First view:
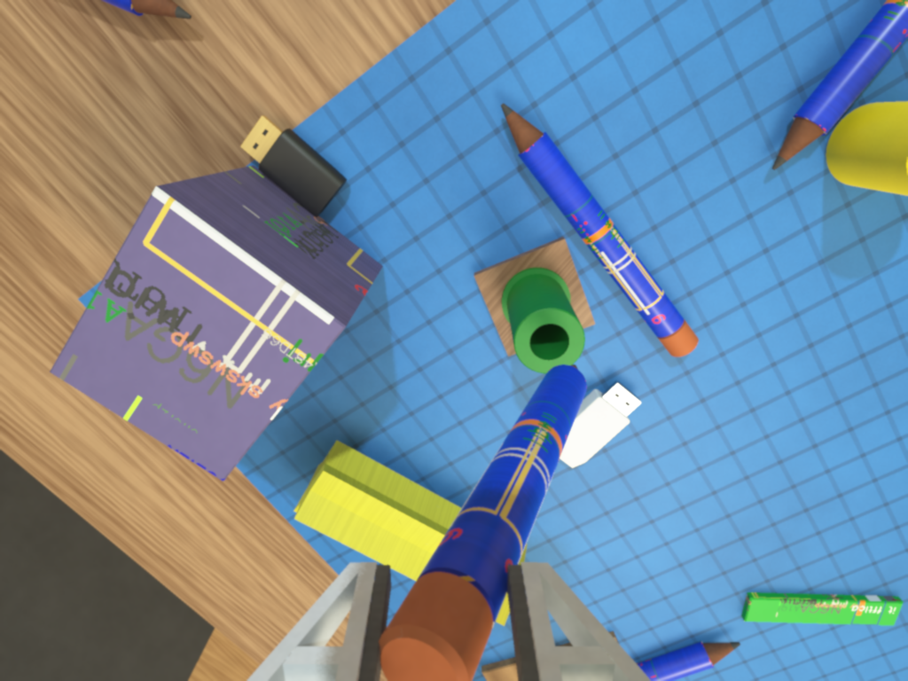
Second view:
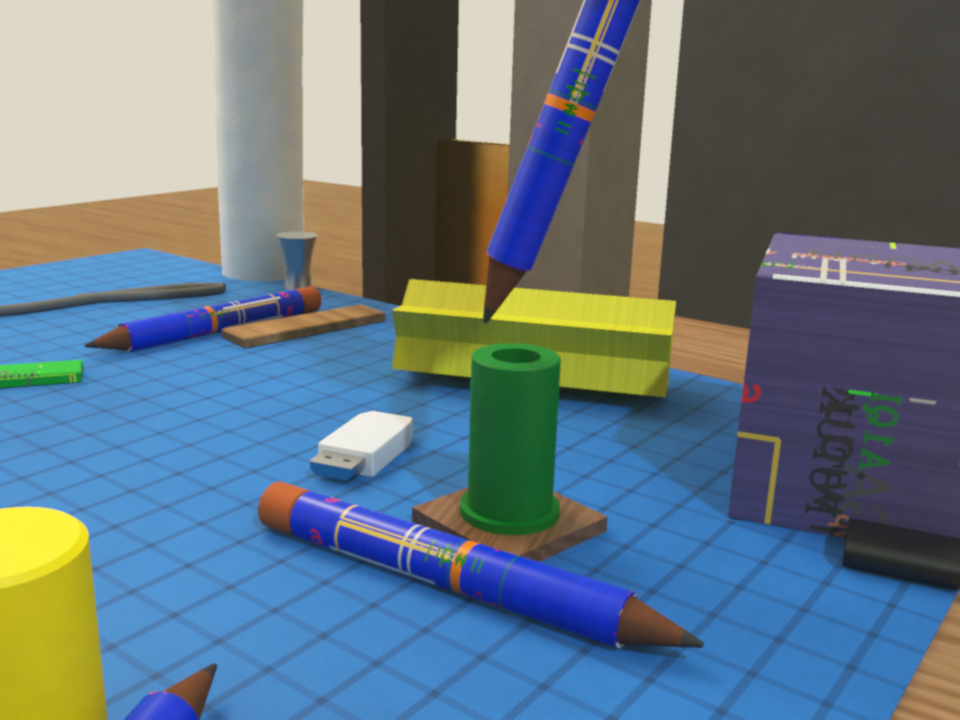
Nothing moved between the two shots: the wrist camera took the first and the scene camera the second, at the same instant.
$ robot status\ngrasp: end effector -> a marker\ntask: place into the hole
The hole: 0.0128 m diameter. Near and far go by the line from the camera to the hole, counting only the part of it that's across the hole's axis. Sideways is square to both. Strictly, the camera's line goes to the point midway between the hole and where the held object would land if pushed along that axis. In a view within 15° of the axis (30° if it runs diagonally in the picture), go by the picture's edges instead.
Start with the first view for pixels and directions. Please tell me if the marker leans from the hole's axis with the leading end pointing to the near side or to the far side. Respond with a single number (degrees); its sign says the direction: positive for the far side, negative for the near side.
12
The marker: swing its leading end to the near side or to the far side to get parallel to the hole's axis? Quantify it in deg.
Near side, 12 deg
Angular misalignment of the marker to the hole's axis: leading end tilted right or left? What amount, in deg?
Right, 15 deg
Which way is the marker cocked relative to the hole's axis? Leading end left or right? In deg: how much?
Right, 15 deg
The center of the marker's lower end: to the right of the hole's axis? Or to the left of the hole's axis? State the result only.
Right
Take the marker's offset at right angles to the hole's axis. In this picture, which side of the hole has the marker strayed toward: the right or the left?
It has strayed toward the right.
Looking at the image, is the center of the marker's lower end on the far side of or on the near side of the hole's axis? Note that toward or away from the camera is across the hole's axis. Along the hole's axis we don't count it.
Far side
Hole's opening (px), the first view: [549, 342]
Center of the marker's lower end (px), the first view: [574, 366]
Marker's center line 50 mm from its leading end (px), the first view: [539, 434]
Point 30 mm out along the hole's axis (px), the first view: [563, 383]
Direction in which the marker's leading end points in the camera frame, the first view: [0.36, -0.28, 0.89]
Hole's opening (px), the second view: [516, 355]
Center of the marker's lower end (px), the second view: [484, 322]
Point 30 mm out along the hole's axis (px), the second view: [521, 239]
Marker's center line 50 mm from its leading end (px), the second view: [558, 135]
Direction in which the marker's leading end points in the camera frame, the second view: [-0.36, 0.90, 0.25]
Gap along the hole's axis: 7.9 mm
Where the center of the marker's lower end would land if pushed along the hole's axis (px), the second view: [483, 352]
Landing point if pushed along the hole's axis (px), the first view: [570, 356]
